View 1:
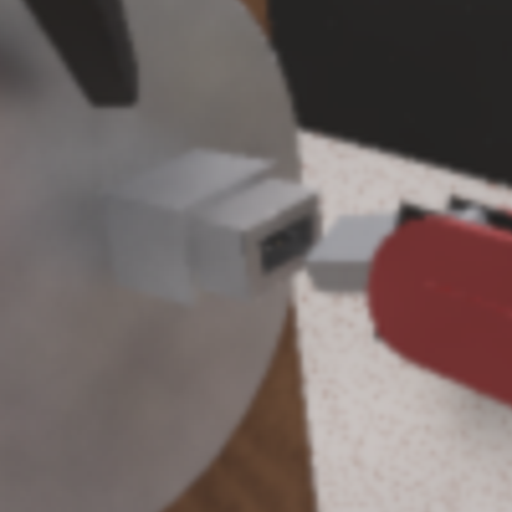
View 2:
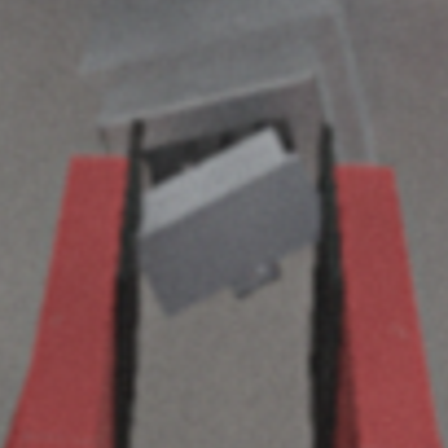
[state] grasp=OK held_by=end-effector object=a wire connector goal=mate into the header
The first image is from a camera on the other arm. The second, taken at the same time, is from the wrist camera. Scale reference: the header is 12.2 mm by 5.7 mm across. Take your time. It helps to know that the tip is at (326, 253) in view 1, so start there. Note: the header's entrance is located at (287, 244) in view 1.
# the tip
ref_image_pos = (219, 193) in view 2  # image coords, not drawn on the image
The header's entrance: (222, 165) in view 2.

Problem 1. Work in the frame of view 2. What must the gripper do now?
Swing the wire connector's tail end 3° to the left and 11° away from the viewer, pivoting on its tip. Roll it 13° clockwise, as seen from its tail end. Then guide it straight in.

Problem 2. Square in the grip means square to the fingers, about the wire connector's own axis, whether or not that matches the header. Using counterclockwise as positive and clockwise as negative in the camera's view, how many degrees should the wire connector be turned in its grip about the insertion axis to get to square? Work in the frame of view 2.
-30°

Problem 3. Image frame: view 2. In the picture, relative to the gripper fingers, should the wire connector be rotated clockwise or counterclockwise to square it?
It should be rotated clockwise.
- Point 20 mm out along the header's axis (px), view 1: (398, 269)
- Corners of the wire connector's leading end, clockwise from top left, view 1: (338, 214), (350, 244), (314, 292), (301, 261)
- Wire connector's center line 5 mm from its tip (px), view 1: (355, 252)
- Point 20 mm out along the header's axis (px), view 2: (213, 245)
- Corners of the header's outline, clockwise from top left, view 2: (141, 149), (287, 115), (304, 181), (159, 214)
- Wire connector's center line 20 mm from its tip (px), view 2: (230, 230)
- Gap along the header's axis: 7 mm
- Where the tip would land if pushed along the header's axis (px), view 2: (222, 165)
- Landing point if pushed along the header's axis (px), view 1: (287, 244)

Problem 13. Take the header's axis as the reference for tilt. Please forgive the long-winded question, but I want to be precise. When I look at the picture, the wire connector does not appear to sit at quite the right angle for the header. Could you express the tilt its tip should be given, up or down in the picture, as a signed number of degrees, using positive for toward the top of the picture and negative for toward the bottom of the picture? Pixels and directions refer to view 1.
+11°
